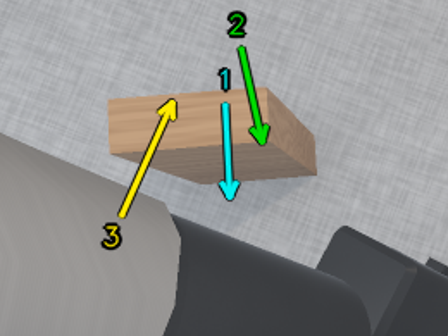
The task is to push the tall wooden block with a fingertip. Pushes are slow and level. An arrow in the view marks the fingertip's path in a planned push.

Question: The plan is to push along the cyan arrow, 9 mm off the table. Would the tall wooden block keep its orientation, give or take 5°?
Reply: No.
